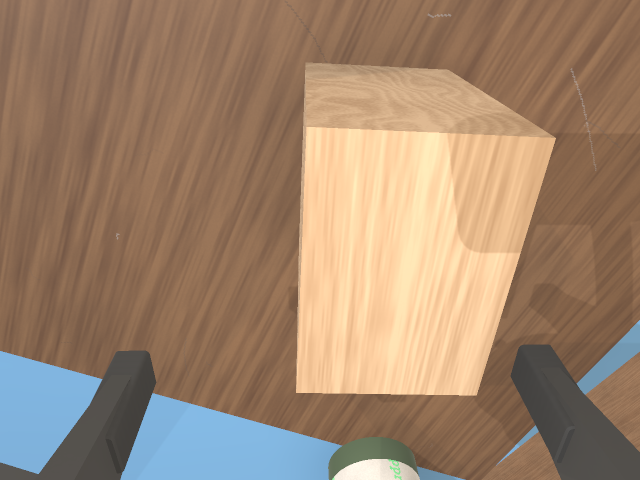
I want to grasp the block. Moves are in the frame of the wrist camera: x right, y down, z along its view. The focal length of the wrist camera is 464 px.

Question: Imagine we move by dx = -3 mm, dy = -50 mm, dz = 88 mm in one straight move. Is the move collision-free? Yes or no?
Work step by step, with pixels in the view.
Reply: Path of the gripper's tip: [335, 364] to [323, 211]
Height above the table: 88 mm to -13 mm
After 89 mm, a finger hits the table at [438, 234].
Answer: No

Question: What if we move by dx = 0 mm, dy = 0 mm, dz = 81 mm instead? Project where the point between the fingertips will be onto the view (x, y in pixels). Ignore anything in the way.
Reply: [329, 317]

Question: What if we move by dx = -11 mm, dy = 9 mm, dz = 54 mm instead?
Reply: [303, 350]
